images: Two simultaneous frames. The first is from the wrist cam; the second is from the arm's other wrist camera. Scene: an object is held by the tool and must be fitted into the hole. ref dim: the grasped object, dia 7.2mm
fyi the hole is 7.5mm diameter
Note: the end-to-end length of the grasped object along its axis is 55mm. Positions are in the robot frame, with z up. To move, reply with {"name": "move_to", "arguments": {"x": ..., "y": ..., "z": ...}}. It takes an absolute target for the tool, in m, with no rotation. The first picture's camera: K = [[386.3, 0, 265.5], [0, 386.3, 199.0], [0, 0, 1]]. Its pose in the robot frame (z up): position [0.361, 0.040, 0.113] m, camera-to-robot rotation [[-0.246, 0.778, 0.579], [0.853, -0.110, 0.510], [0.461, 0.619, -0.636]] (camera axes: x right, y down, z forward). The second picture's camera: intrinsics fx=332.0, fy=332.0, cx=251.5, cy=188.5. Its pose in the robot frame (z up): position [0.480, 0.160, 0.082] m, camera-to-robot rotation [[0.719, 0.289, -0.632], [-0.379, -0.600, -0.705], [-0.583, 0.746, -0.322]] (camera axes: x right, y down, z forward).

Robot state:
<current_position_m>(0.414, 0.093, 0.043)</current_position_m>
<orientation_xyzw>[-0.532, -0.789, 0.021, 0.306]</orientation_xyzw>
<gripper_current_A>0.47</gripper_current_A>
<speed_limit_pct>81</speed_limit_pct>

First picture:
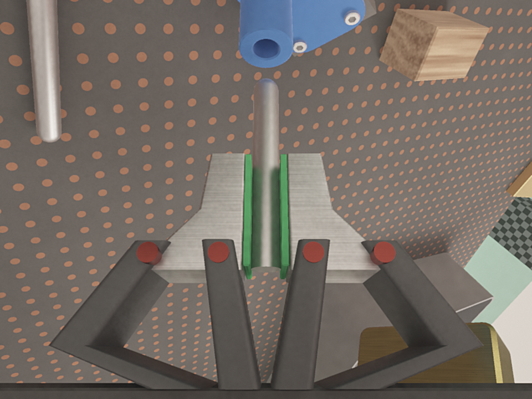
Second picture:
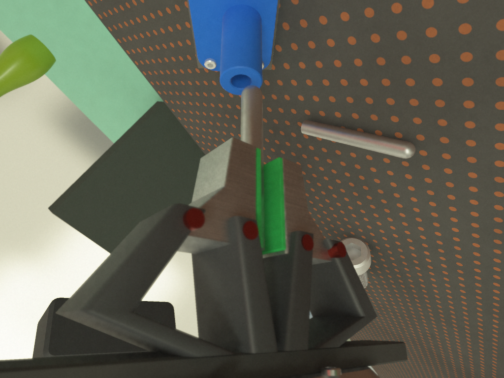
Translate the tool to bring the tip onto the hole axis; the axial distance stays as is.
{"name": "move_to", "arguments": {"x": 0.409, "y": 0.090, "z": 0.045}}
